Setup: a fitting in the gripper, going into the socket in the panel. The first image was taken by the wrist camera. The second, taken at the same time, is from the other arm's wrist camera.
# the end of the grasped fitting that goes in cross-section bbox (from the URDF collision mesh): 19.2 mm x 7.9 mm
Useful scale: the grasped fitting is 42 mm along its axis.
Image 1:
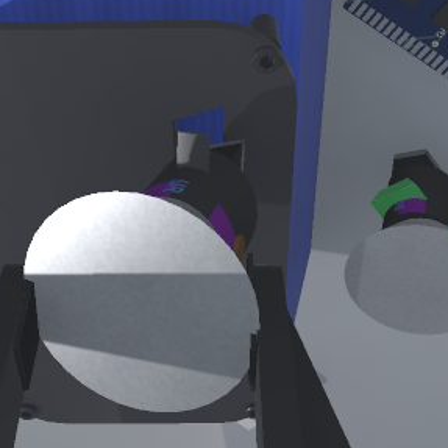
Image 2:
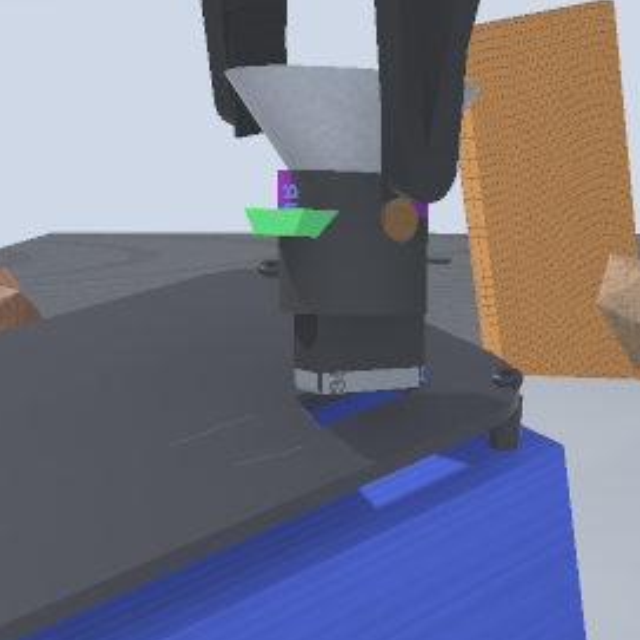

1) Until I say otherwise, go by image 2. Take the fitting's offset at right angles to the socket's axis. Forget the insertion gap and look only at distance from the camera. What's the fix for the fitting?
Move it away from the camera.
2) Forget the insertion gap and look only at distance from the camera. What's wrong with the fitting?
Too close to the camera.
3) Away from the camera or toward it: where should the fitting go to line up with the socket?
Away from it
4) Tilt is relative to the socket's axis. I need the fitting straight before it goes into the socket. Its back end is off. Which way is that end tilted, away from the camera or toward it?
Away from the camera.
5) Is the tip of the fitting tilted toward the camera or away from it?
toward
